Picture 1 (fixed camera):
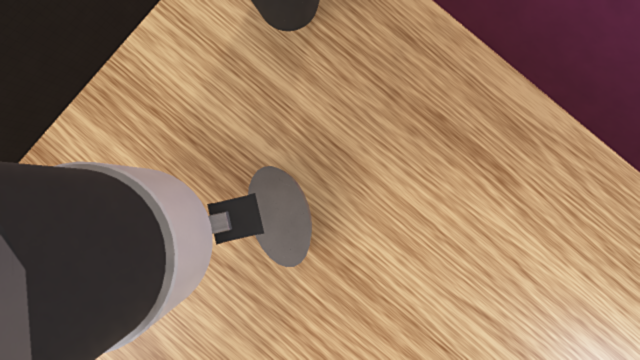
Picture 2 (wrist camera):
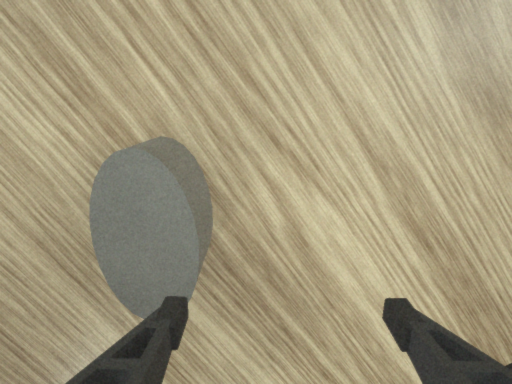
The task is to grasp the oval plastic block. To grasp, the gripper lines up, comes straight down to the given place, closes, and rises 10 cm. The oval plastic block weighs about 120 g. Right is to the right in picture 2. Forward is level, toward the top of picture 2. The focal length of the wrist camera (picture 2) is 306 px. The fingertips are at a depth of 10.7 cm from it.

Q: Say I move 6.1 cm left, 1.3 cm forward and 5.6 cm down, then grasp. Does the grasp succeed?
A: Yes.

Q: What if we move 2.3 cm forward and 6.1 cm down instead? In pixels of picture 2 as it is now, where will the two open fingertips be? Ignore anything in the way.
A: (211, 193) and (342, 193)

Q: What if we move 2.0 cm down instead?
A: (199, 275) and (363, 276)

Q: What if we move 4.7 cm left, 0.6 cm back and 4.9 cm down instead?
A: (119, 255) and (252, 255)

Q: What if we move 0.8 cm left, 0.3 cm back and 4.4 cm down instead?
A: (191, 255) and (330, 256)

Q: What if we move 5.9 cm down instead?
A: (212, 236) and (339, 236)

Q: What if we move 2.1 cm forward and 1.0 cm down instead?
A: (191, 240) and (379, 241)
